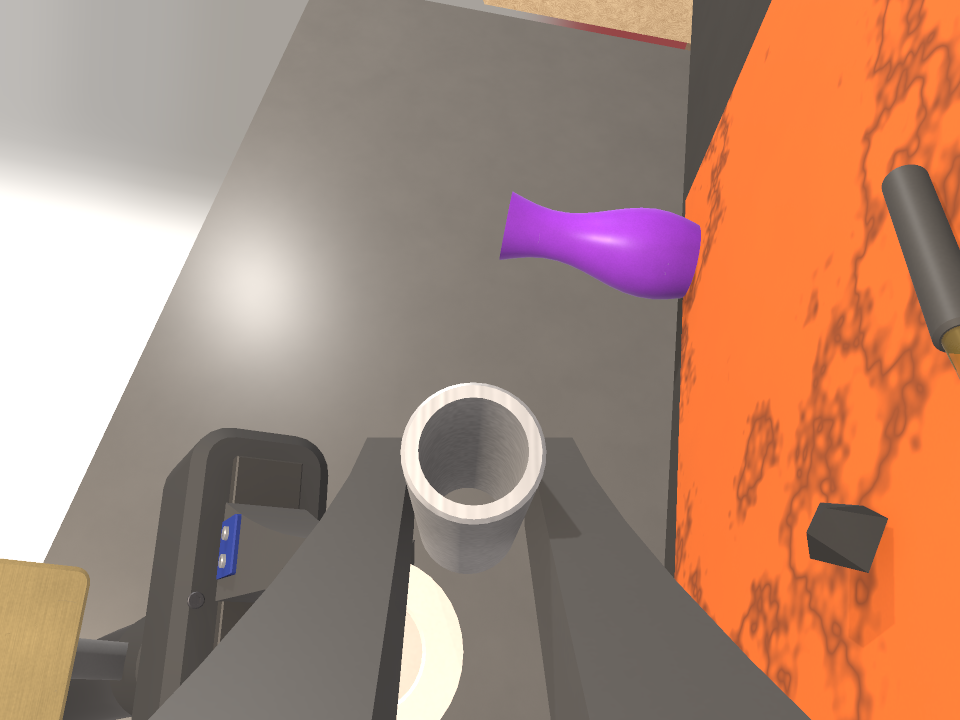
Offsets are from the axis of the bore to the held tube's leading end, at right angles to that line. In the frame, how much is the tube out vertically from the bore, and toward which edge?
22.1 mm, toward the top edge
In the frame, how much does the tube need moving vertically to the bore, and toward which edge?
22.1 mm, toward the bottom edge
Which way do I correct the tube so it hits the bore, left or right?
left
